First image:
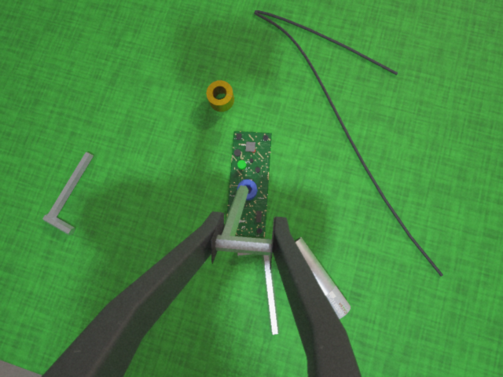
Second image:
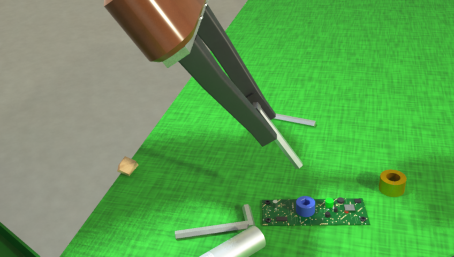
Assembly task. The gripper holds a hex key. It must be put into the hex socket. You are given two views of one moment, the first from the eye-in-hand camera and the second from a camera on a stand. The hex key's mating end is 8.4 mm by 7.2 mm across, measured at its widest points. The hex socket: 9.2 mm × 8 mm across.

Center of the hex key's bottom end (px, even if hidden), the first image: (243, 189)
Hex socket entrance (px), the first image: (247, 189)
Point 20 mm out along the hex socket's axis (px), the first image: (245, 185)
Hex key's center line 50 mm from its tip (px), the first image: (231, 223)
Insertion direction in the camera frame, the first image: [0.04, 0.14, 0.99]
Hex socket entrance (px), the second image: (305, 201)
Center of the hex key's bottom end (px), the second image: (299, 166)
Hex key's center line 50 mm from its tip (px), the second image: (269, 126)
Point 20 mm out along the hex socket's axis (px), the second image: (306, 185)
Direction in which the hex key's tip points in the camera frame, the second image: [0.58, 0.72, 0.37]
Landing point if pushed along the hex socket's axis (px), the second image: (298, 201)
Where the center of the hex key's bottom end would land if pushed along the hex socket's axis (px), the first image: (246, 196)

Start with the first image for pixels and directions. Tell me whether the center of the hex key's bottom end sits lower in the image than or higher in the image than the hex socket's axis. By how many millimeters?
Lower, 6.5 mm

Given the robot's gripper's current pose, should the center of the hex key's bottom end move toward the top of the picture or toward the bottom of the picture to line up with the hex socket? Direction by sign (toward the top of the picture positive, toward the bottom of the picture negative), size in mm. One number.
+6.5

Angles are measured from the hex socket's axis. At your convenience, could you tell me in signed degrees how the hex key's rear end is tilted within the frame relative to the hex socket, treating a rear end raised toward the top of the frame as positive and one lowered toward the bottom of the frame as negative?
-31.8°

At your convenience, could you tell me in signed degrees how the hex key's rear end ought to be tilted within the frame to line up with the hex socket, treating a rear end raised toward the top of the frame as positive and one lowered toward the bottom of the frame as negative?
+31.8°

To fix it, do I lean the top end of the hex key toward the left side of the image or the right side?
Right side

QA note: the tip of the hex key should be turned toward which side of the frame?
Left

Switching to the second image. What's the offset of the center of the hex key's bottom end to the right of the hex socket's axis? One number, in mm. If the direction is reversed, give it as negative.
-6.6

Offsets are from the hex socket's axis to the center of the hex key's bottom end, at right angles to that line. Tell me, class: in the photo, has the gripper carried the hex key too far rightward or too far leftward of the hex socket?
It has carried it too far leftward.
